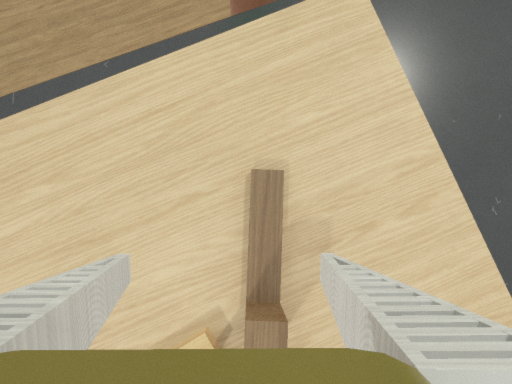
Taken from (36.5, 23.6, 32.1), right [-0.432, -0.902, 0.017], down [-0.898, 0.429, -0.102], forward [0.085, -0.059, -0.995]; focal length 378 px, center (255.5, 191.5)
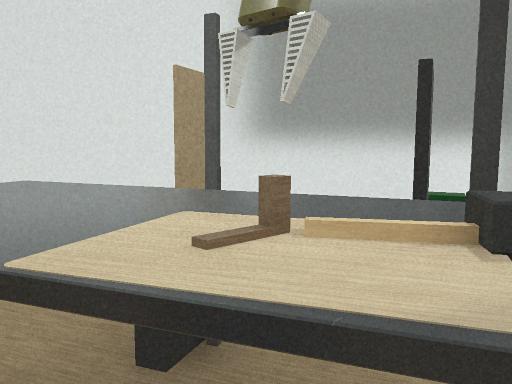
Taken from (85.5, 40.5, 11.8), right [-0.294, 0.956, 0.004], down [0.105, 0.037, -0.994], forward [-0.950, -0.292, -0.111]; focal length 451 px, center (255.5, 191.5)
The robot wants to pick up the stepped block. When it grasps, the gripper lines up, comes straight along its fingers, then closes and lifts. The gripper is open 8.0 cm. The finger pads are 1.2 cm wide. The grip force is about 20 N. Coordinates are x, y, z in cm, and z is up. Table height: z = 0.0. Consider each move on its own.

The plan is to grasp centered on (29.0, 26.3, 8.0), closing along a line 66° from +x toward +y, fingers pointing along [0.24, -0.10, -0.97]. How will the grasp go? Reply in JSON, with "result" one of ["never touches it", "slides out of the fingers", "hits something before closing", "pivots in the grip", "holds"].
{"result": "never touches it"}

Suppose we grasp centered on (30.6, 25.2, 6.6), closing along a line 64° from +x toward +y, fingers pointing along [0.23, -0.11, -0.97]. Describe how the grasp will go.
It's held firmly, and lifts cleanly.

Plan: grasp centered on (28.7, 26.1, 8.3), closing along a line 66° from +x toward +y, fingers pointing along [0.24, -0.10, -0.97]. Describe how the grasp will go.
The fingers miss it, and close on air.

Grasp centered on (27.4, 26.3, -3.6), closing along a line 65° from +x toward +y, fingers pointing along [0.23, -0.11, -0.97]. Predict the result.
A finger hits the mallet on the way in.
